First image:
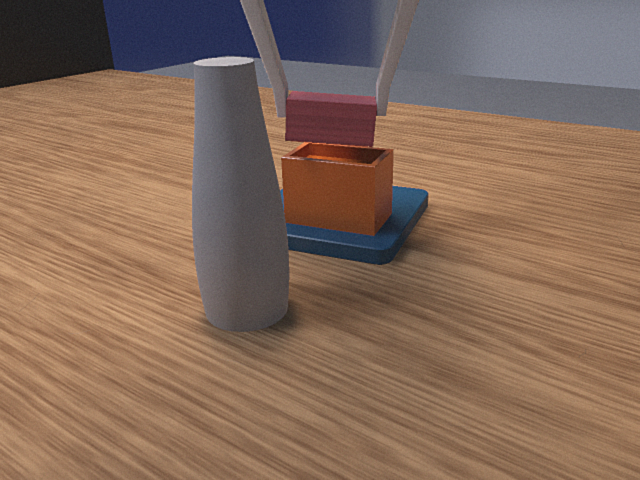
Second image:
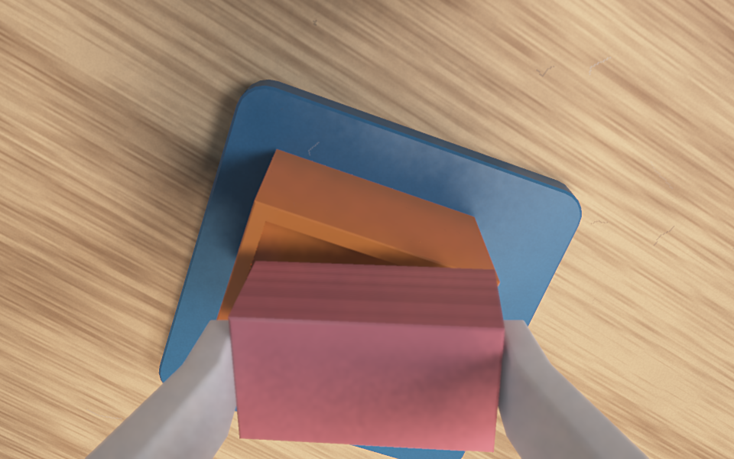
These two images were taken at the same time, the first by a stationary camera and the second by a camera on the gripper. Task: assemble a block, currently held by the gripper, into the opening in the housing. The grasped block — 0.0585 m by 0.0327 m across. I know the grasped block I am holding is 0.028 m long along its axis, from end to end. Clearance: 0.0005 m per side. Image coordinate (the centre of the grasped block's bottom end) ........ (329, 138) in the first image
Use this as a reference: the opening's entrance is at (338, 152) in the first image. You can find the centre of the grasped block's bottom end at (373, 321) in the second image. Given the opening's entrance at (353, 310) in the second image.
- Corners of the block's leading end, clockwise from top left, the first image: (290, 130), (370, 136), (372, 146), (285, 140)
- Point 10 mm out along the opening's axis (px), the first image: (337, 138)
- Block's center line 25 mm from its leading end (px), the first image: (332, 101)
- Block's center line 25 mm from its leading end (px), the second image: (365, 380)
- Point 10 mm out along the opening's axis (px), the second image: (352, 329)
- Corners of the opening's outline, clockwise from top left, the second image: (265, 221), (479, 291), (432, 392), (229, 329)
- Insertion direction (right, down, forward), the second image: [0.00, -0.37, 0.93]
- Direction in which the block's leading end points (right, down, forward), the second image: [0.08, -0.41, 0.91]
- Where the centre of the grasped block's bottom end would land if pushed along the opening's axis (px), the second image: (373, 301)
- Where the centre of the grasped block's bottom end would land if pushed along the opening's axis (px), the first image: (330, 154)
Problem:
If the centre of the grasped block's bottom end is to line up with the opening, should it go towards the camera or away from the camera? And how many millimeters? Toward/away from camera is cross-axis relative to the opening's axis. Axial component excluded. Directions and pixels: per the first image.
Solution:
Away, 2.7 mm
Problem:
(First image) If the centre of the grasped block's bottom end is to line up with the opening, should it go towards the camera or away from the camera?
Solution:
Away
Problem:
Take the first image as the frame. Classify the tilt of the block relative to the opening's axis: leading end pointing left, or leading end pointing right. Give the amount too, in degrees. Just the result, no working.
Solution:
Left, 5 degrees
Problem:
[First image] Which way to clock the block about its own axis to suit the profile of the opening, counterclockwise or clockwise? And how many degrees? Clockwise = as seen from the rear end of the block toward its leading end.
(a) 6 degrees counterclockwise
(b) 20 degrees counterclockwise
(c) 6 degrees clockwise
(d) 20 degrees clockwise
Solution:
d
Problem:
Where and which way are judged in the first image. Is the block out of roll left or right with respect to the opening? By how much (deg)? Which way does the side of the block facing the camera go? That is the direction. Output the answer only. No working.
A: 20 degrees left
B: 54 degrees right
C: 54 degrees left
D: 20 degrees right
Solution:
D
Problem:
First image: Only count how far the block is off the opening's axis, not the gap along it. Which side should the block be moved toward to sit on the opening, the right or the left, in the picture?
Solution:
right
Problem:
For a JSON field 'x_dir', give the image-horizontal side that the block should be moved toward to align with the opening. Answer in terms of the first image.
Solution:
right
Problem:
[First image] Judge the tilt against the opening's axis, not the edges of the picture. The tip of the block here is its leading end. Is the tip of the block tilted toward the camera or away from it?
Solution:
toward
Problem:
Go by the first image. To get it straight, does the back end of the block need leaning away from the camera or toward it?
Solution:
Toward the camera
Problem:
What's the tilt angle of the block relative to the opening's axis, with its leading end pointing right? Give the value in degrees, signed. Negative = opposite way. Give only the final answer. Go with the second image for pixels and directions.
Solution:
5
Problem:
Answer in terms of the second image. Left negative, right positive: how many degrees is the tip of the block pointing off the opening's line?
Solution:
5°
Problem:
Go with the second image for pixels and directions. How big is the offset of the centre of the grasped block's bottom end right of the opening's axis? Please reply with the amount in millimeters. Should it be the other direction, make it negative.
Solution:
5.4
